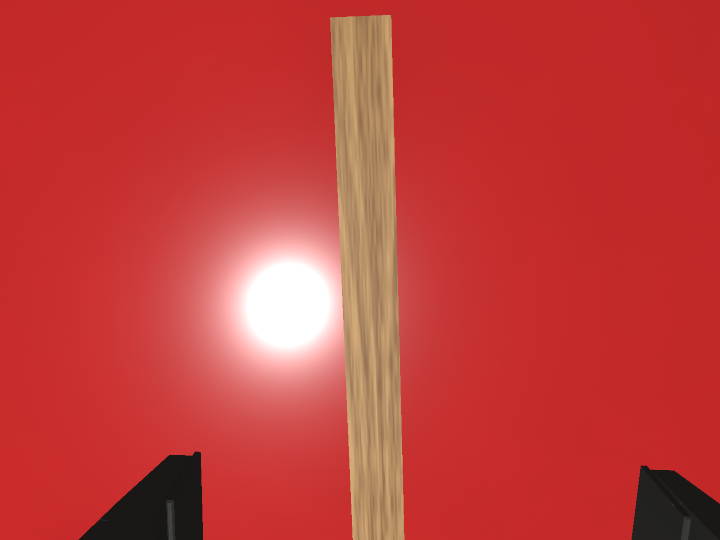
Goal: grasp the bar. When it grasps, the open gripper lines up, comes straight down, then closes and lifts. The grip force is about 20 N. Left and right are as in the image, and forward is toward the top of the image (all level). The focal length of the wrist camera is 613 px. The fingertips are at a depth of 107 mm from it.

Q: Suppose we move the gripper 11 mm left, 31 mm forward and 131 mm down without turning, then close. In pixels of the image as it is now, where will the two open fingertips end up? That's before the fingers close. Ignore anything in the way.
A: (263, 227) and (464, 232)

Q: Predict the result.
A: The fingers miss it, and close on air.
